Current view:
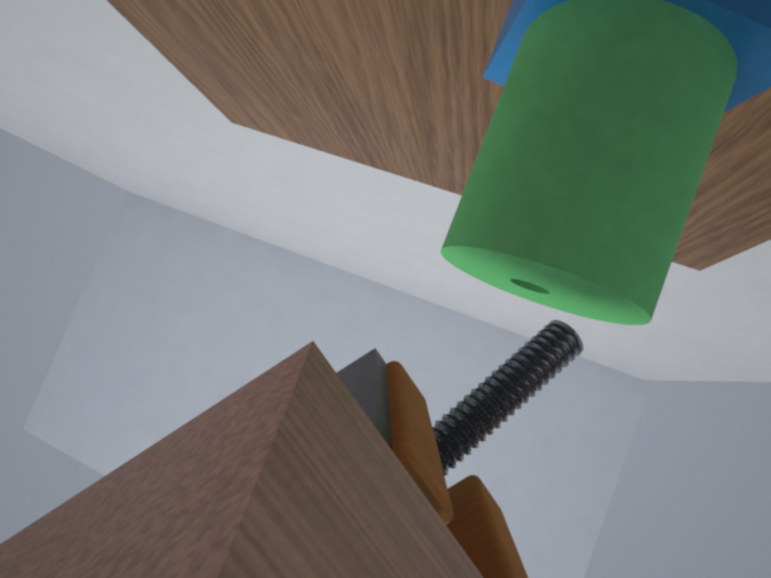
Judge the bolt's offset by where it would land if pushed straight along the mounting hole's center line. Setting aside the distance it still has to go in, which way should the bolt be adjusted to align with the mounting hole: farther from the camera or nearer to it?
Farther
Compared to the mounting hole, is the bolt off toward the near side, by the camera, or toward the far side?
Toward the near side, 11 mm.
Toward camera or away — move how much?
11 mm away from the camera.
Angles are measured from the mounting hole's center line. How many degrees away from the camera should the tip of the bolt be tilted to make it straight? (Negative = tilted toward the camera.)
-23°
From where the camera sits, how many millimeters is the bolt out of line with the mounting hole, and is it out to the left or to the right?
7 mm, to the right
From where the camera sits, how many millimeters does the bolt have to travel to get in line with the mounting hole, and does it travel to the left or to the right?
7 mm, to the left
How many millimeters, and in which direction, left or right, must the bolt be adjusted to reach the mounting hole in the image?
7 mm, left
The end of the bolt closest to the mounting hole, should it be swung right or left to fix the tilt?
It should be swung left.
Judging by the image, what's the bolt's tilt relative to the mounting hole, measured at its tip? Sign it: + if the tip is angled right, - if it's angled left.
25°
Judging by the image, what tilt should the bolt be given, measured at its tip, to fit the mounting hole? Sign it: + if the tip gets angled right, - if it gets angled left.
-25°
